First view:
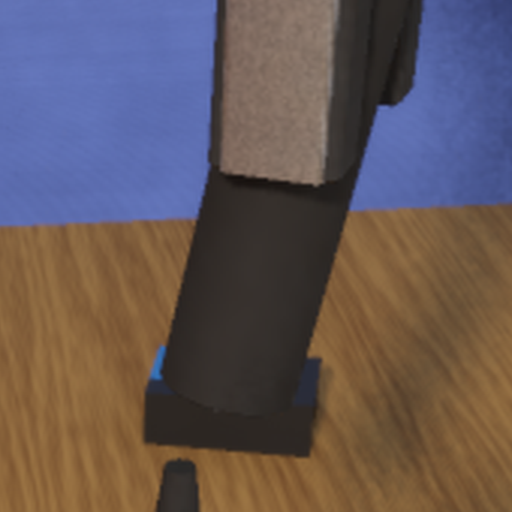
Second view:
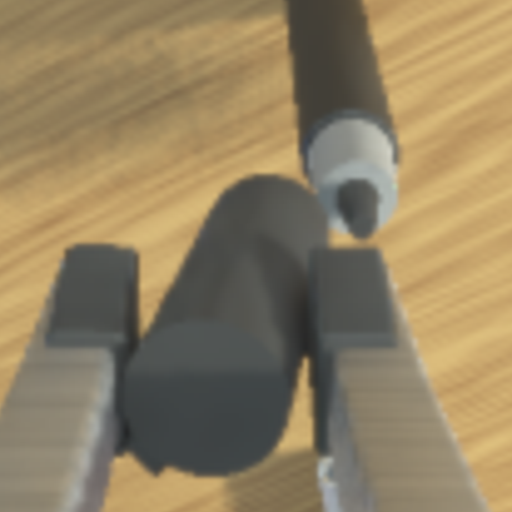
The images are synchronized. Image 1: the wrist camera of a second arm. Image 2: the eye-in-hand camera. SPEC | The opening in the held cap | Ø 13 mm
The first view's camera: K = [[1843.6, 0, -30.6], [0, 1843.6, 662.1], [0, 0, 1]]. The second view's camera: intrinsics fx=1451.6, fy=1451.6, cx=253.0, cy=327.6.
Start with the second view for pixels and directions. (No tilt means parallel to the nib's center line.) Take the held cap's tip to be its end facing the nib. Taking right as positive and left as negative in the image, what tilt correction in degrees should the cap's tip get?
-6°
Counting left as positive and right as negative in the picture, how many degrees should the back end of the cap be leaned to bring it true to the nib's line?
-6°
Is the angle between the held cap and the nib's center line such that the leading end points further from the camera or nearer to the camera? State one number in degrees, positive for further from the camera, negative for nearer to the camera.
10
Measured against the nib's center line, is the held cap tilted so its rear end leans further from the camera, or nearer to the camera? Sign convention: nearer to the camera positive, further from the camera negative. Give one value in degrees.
10
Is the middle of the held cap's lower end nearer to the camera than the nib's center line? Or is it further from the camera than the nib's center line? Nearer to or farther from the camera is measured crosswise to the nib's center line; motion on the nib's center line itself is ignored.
nearer
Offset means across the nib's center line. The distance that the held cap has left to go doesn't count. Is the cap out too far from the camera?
No
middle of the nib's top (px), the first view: (180, 466)
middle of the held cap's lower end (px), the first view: (226, 388)
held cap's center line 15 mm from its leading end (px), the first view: (258, 266)
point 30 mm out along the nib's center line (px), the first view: (192, 213)
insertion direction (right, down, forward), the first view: [0.02, 0.82, 0.57]
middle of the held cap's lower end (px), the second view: (268, 234)
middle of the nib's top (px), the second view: (362, 228)
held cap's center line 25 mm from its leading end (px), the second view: (244, 299)
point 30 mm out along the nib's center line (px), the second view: (382, 344)
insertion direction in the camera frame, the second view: [-0.01, -0.49, 0.87]
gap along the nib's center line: 0.0044 m
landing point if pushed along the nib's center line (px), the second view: (267, 219)
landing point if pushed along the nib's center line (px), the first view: (224, 421)
